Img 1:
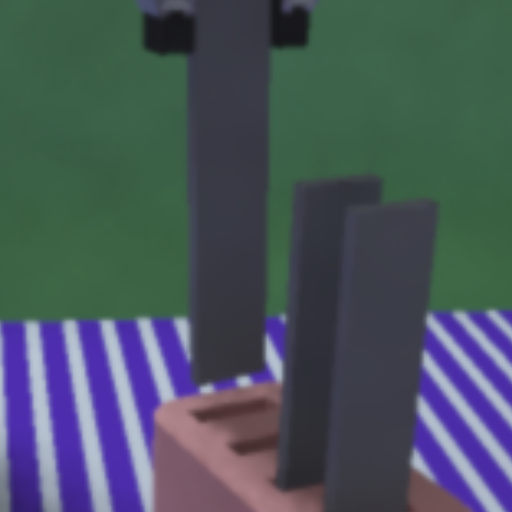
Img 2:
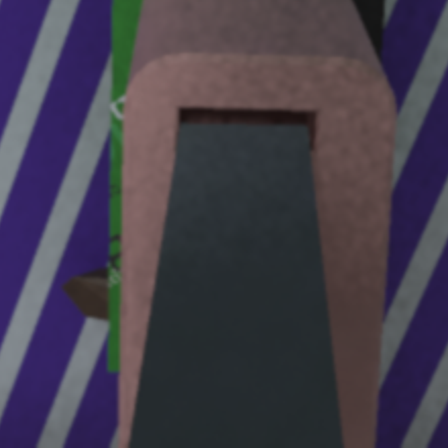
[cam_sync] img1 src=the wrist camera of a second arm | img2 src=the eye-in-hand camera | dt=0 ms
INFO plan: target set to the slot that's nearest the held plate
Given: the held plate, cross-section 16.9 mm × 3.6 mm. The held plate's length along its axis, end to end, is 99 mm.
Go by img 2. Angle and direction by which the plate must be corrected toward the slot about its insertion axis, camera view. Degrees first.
1.6° clockwise

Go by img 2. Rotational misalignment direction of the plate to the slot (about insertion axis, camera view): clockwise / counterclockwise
counterclockwise

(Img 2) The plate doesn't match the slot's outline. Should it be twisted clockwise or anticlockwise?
clockwise

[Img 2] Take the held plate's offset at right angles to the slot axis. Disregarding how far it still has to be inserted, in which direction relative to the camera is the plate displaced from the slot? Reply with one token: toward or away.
toward

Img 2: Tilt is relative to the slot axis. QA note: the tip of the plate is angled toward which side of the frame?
Right
